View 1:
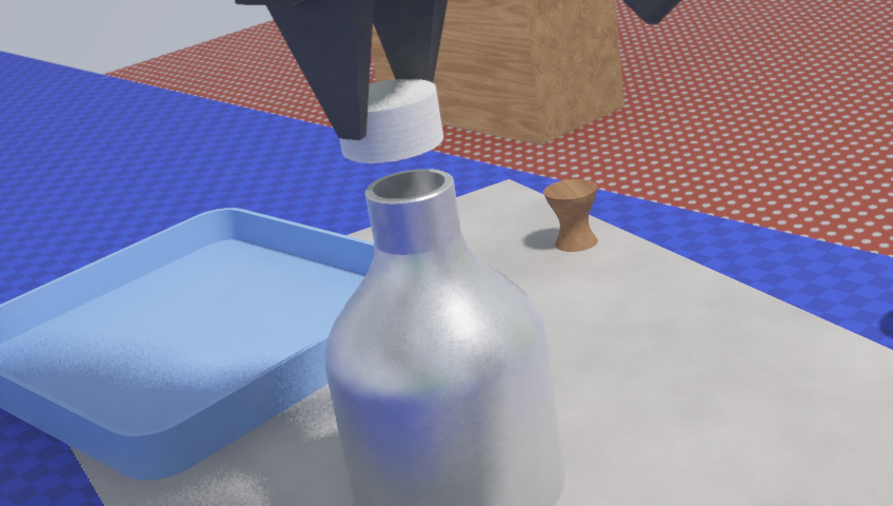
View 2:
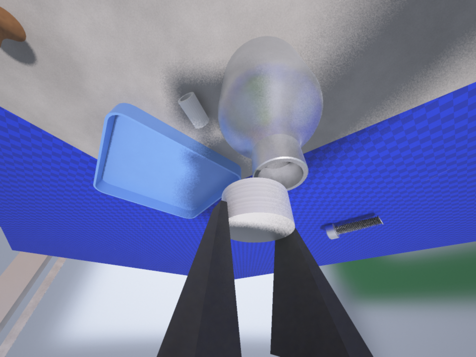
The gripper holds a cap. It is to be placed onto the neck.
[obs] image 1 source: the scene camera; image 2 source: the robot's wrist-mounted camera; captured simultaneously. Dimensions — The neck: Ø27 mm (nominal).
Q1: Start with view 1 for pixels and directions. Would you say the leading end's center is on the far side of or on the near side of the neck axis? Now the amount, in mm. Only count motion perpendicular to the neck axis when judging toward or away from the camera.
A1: far side, 13 mm
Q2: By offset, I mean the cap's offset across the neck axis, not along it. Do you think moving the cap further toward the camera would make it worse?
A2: No
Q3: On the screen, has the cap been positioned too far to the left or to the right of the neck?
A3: It has been positioned too far to the left.
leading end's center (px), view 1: x=392, y=145
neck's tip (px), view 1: x=408, y=184
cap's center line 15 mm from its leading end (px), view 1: x=384, y=98
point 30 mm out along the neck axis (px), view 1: x=393, y=89
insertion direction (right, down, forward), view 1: [0.14, 0.91, 0.40]
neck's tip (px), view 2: x=279, y=177
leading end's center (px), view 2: x=254, y=197
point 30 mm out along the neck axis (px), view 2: x=292, y=238
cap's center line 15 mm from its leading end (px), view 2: x=256, y=227
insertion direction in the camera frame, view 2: [0.01, -0.77, 0.64]
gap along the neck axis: 9 mm
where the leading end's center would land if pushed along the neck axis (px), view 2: x=253, y=183
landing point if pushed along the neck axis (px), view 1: x=397, y=171
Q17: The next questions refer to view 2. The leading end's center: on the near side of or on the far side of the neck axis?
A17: far side
